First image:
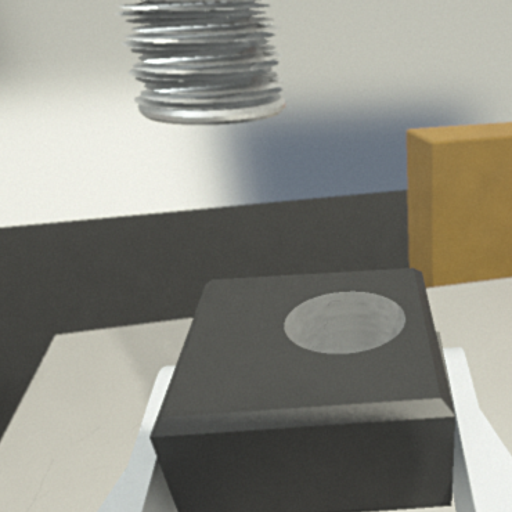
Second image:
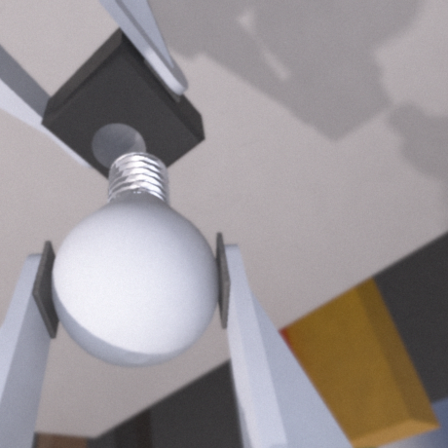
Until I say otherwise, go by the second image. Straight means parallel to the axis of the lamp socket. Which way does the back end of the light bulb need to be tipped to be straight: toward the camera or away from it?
The back end needs to be tipped toward the camera.
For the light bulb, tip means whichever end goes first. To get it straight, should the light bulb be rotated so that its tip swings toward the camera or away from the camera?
Away from the camera
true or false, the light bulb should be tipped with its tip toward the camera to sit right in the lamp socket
false
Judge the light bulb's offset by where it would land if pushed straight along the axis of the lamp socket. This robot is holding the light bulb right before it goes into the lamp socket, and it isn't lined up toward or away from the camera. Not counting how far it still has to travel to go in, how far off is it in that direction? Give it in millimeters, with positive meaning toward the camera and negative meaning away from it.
+11 mm
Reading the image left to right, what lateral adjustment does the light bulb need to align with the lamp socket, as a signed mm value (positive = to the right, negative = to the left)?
-7 mm
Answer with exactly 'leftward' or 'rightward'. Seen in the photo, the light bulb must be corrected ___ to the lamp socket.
leftward
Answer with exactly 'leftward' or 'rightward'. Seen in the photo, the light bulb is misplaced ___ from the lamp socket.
rightward
